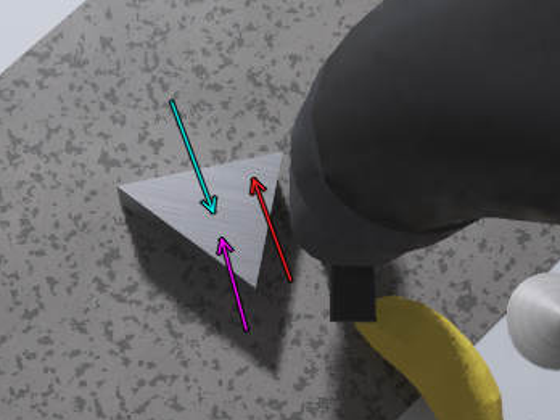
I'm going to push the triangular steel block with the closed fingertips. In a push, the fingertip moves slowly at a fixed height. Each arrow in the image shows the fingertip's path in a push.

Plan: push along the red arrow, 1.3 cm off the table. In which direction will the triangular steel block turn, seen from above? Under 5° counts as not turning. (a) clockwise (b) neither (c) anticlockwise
c

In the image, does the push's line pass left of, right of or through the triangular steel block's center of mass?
Right of it

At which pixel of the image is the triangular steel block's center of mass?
(216, 215)

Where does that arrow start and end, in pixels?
From (290, 280) to (253, 179)
